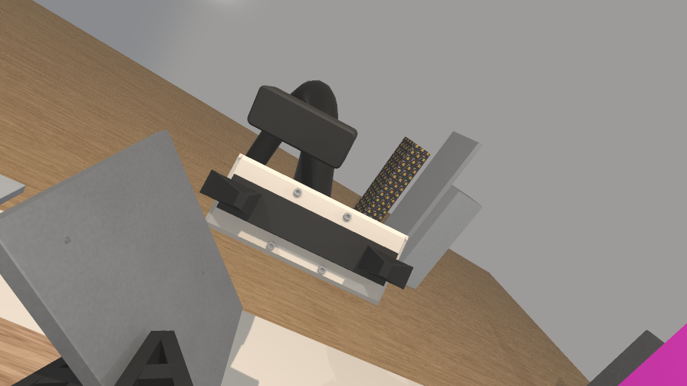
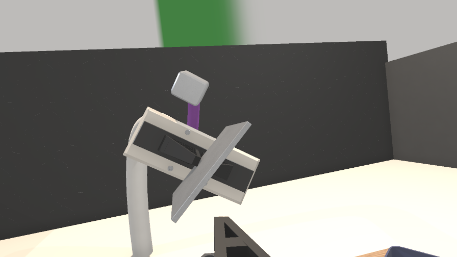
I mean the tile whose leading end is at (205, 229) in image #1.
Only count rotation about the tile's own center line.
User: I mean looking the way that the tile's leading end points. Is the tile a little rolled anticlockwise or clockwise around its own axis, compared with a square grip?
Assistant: Anticlockwise
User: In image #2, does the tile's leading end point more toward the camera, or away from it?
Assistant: Toward
